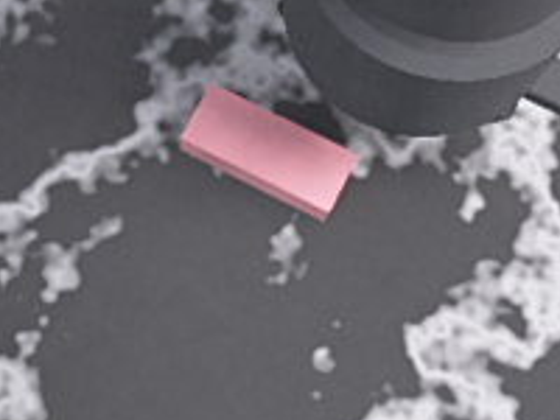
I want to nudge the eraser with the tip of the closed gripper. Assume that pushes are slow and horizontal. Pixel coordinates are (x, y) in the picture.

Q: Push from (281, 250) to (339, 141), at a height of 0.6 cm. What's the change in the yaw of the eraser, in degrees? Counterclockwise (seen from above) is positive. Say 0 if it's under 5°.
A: 53
